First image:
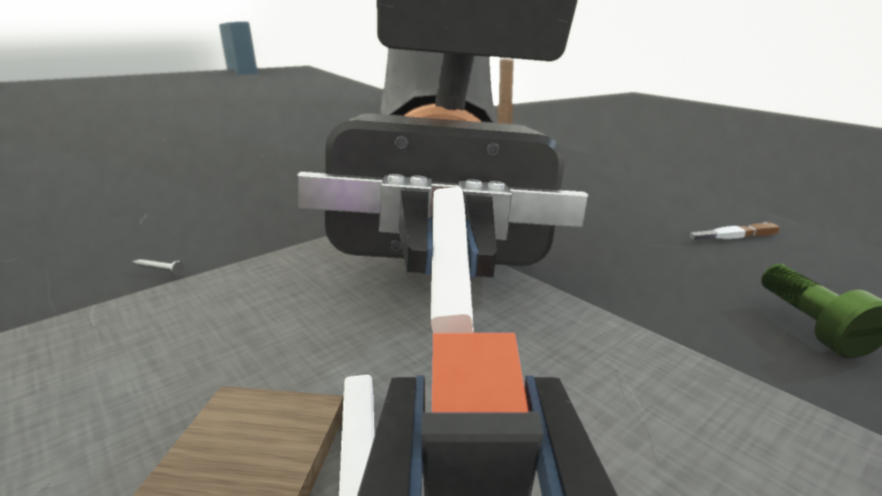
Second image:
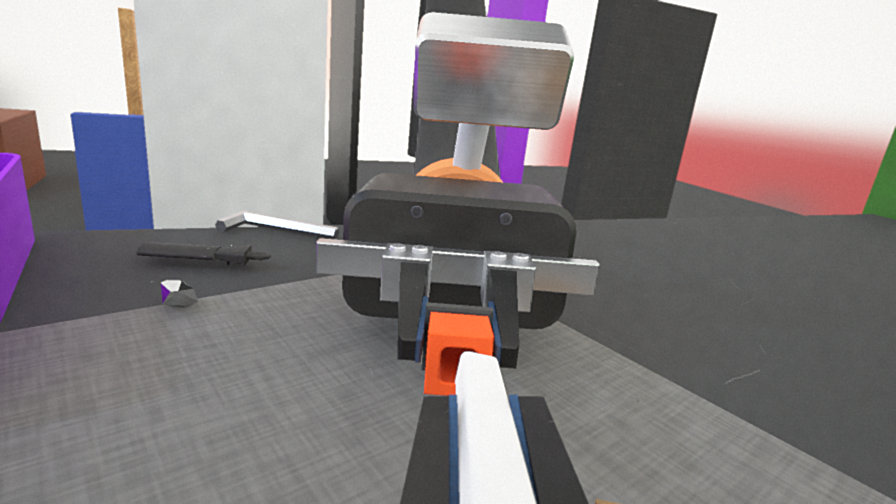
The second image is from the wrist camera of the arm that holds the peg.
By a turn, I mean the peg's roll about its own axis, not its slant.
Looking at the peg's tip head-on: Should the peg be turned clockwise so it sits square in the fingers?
yes
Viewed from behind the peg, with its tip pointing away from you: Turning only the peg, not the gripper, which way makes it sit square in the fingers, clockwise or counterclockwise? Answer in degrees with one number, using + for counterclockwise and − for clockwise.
+12
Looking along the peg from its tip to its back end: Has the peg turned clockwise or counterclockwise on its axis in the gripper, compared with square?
counterclockwise
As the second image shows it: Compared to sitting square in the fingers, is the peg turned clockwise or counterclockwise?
clockwise
